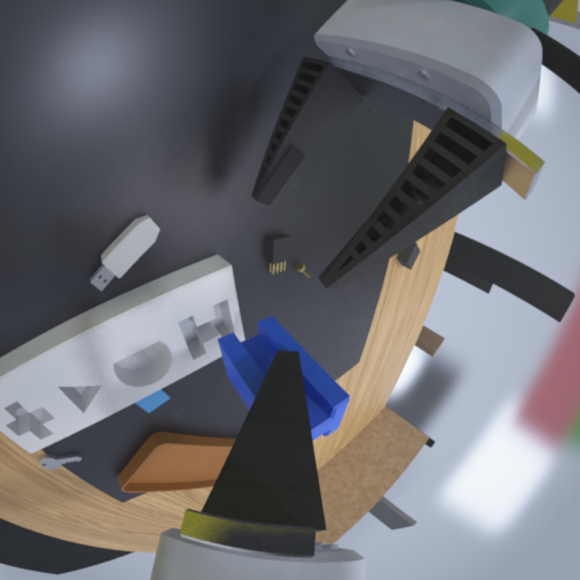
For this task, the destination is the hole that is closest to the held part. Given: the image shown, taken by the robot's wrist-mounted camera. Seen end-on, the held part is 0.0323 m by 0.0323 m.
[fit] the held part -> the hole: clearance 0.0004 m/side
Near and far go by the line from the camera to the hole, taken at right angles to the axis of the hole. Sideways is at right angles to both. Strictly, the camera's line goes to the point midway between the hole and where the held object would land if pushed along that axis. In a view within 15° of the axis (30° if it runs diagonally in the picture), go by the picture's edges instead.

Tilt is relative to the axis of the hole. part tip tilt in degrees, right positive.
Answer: 6
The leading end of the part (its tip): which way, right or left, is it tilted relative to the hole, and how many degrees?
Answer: Right, 6°
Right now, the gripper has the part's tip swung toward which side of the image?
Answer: Right
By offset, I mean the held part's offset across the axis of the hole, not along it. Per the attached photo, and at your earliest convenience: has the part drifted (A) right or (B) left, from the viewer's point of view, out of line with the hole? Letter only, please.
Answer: A
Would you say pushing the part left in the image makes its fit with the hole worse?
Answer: No
